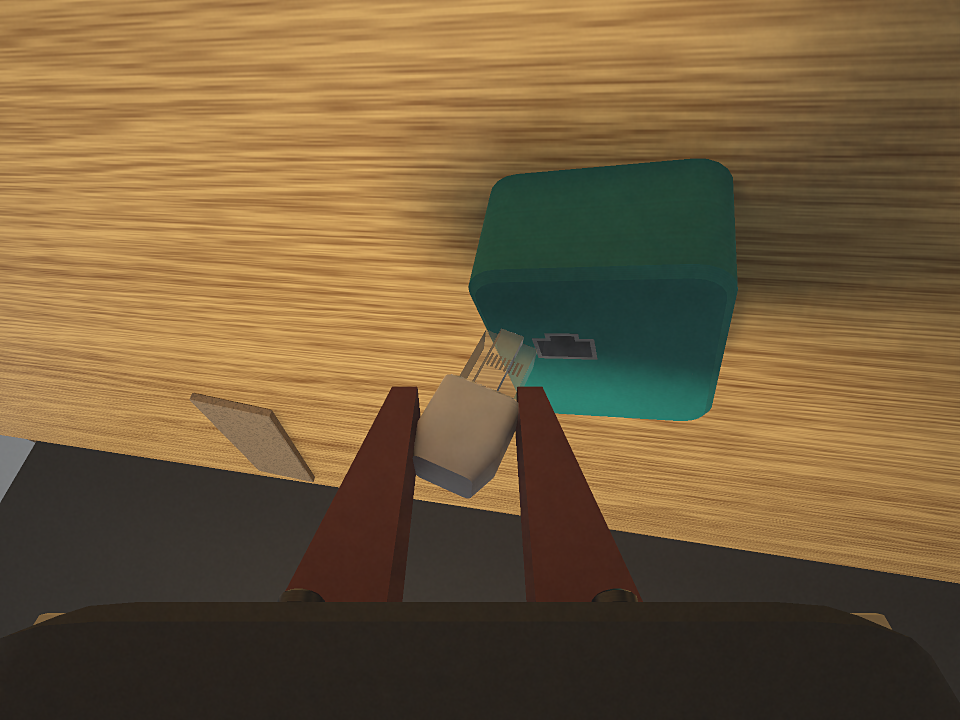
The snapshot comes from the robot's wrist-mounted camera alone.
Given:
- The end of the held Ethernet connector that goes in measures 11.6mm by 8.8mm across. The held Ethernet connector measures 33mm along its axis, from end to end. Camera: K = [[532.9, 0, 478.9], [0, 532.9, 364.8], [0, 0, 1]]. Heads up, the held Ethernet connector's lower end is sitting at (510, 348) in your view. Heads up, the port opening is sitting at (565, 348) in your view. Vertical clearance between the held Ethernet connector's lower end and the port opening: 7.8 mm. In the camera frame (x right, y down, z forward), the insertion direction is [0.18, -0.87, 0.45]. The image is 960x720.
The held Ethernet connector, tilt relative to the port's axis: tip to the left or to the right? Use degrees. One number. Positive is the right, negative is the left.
+13
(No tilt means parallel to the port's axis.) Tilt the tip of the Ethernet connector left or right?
Left
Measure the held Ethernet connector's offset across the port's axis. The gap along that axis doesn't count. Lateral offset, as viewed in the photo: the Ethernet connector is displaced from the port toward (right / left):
Left
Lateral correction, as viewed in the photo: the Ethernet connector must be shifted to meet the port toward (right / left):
Right
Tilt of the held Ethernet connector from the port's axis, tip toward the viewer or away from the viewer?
Away
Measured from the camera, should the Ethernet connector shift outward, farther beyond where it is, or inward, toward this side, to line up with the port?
Outward
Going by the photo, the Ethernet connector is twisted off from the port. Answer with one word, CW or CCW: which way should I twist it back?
CCW
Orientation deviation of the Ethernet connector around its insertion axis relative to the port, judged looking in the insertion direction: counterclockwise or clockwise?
clockwise
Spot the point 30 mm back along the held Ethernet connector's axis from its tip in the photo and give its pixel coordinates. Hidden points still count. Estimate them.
(448, 465)
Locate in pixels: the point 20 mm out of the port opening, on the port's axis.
(554, 427)
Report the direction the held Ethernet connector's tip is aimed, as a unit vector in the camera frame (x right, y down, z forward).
[0.41, -0.73, 0.55]
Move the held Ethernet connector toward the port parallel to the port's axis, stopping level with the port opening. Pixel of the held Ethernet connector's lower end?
(515, 317)
